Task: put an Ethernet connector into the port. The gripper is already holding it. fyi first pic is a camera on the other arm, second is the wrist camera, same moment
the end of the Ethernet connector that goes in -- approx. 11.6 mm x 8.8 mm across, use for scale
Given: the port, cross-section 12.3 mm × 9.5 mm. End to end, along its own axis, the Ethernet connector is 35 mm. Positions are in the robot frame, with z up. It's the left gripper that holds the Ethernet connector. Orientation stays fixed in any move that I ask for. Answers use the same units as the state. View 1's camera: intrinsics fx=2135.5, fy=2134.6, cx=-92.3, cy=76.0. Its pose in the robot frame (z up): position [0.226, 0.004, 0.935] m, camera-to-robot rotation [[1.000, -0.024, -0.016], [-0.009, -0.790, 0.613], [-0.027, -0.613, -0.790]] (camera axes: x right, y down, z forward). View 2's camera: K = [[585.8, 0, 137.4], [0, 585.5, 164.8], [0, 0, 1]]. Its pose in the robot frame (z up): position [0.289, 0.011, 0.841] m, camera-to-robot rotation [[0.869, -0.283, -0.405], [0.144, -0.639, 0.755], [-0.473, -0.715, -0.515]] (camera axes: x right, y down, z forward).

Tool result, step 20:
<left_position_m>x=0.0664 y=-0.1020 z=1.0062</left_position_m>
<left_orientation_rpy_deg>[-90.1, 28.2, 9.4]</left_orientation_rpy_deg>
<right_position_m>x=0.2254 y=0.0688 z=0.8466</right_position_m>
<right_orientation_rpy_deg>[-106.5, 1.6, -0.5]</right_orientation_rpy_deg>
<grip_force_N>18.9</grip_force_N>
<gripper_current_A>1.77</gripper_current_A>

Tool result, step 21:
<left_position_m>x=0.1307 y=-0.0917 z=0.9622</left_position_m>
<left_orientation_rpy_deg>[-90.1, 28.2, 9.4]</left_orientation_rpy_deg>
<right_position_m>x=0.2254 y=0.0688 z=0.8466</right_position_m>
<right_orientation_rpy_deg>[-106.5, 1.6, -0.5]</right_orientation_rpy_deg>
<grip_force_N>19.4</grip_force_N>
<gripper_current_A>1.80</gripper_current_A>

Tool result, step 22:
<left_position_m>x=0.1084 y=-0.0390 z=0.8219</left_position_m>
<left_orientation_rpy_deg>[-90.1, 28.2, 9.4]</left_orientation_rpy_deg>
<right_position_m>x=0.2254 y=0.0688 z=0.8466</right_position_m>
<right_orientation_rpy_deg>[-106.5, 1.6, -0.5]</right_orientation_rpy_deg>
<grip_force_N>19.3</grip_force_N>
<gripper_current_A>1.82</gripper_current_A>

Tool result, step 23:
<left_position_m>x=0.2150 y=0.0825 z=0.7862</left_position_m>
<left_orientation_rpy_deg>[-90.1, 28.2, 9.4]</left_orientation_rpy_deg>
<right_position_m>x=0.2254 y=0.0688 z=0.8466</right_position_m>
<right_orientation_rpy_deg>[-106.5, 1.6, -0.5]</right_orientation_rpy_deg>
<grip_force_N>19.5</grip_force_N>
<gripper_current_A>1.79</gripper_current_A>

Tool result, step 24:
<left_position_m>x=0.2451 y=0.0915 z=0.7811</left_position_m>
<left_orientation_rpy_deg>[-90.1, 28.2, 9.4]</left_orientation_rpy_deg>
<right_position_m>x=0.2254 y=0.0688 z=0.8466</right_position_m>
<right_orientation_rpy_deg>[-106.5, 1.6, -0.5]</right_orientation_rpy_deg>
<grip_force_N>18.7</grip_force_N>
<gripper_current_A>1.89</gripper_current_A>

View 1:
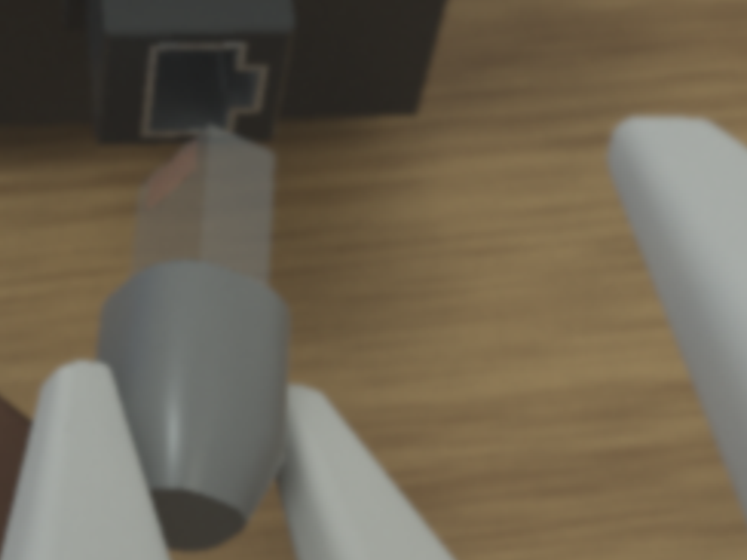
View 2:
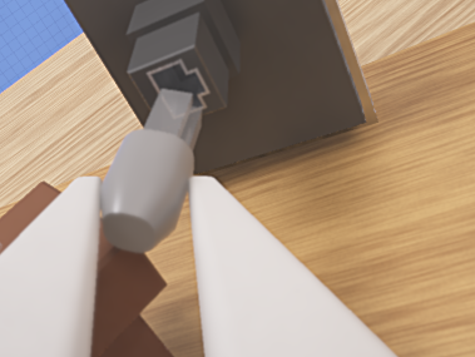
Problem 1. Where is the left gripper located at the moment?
x=0.2451 y=0.0915 z=0.7811
